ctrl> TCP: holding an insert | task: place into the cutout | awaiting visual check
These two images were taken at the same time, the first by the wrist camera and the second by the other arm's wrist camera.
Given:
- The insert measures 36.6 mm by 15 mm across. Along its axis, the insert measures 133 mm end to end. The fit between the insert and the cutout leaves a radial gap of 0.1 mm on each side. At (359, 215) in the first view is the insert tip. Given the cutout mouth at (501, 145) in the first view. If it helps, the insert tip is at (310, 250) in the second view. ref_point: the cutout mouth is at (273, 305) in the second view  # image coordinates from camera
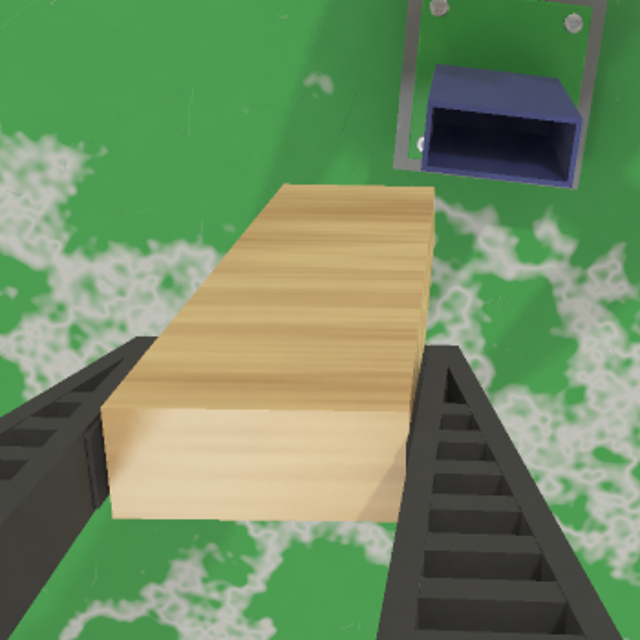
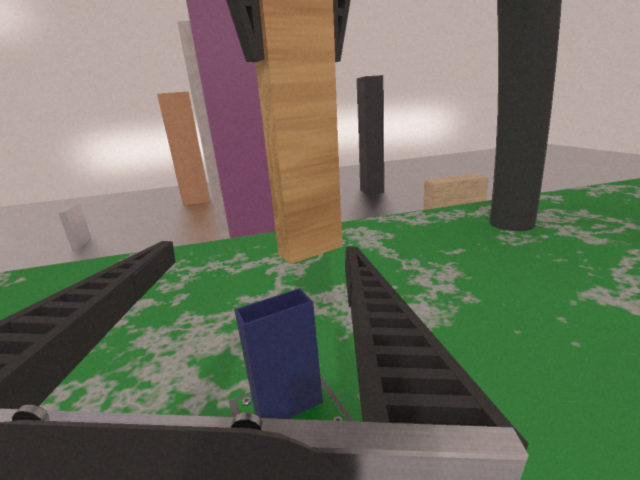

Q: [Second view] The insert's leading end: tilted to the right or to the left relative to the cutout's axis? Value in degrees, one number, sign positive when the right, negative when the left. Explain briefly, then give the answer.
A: Leading end at (310, 250)
50 mm back along its center line: (304, 169)
If it were straight, that would be at (303, 169)
The difference has a component of 1.0 px to the right
At about 1.79 px/mm, that's 1.0 / 1.79 = 0.6 mm
Its back end leans asin(0.6 / 50) = 1° that way, so its leading end points to the left
Final answer: -1

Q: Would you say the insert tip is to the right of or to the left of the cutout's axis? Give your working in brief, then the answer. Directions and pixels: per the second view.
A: Leading end at (310, 250), cutout at (273, 305)
Gap along the axis ≈ 17.5 mm
Pushed straight in, it lands at (313, 275)
Its miss has a component of 42.5 px to the right
Scale that way ≈ 1.69 px/mm
Offset = 42.5 / 1.69 = 25.1 mm
Final answer: Right

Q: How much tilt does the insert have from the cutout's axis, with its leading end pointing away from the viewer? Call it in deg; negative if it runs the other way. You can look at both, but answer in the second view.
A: +2

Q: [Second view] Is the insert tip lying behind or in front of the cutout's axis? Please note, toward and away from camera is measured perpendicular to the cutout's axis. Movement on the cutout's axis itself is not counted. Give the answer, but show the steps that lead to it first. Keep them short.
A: Leading end at (310, 250), cutout at (273, 305)
Gap along the axis ≈ 17.5 mm
Pushed straight in, it lands at (313, 275)
Its miss has a component of 23.8 px away from the viewer
Scale that way ≈ 0.84 px/mm
Offset = 23.8 / 0.84 = 28.3 mm
Final answer: Behind

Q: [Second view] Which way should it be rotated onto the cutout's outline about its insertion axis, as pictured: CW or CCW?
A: CW

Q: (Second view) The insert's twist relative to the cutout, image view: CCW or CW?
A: CCW

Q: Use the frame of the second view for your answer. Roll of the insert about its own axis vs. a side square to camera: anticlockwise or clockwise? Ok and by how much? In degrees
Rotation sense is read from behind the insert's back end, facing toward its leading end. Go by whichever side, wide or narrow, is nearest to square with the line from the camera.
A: 30° anticlockwise
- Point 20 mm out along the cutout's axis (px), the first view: (503, 161)
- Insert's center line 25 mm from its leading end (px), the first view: (349, 241)
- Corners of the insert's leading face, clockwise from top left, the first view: (283, 184), (434, 187), (433, 246), (286, 243)
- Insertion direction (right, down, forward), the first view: [-0.01, -0.37, 0.93]
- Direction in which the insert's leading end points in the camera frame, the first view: [-0.02, -0.33, 0.94]
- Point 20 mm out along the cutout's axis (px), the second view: (269, 273)
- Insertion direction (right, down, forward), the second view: [0.08, 0.93, 0.37]
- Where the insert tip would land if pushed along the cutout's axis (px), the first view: (366, 197)
